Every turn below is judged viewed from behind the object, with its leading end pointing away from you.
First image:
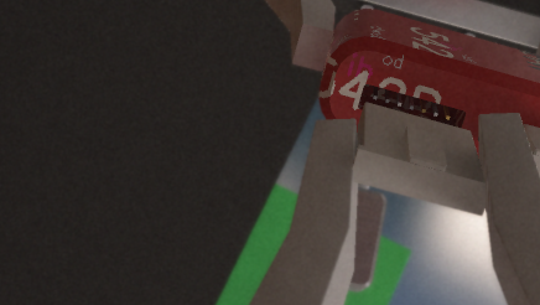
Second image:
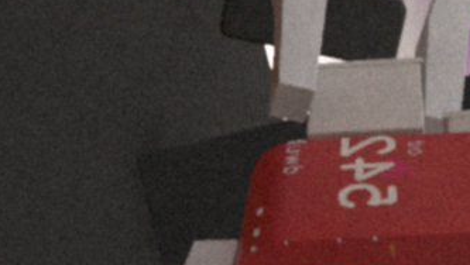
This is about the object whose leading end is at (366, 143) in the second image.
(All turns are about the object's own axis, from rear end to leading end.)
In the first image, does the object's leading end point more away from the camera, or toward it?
away

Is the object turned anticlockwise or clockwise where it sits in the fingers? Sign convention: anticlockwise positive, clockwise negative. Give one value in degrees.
-19
